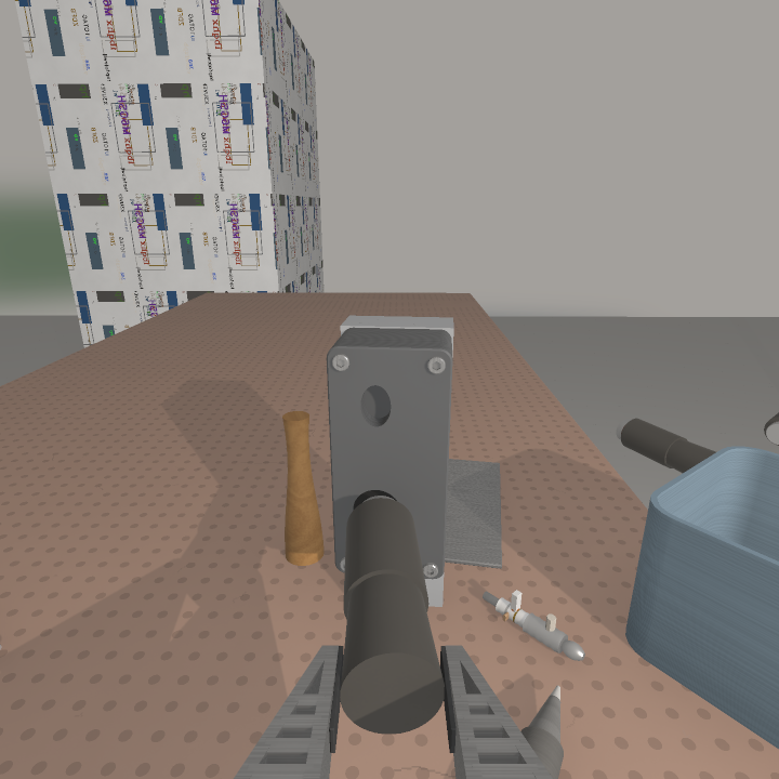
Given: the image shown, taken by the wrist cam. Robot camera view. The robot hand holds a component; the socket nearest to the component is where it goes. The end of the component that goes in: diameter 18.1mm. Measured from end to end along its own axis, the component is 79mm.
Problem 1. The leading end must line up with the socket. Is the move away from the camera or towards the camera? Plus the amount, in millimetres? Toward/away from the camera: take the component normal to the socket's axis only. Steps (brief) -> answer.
Leading end at (379, 515), socket at (376, 511)
Gap along the axis ≈ 6.0 mm
Pushed straight in, it lands at (381, 507)
Its miss has a component of 4.8 px towards the camera
Scale that way ≈ 2.21 px/mm
Offset = 4.8 / 2.21 = 2.2 mm
So: 2.2 mm away
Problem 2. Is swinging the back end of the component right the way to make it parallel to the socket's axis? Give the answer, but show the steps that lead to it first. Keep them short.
Leading end at (379, 515)
50 mm back along its center line: (386, 609)
If it were straight, that would be at (358, 612)
The difference has a component of 26.3 px right
At about 3.48 px/mm, that's 26.3 / 3.48 = 7.6 mm
Its back end leans asin(7.6 / 50) = 9° that way, so its leading end points left
So: no
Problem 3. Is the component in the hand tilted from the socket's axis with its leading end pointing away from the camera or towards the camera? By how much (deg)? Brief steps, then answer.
Leading end at (379, 515)
50 mm back along its center line: (386, 609)
If it were straight, that would be at (358, 612)
The difference has a component of 7.6 px towards the camera
At about 2.77 px/mm, that's 7.6 / 2.77 = 2.7 mm
Its back end leans asin(2.7 / 50) = 3° that way, so its leading end points away from the camera
So: 3° away
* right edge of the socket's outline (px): (400, 516)
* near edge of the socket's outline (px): (381, 490)
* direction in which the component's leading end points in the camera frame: [-0.06, -0.31, 0.95]
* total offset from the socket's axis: 2.6 mm
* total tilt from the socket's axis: 9°
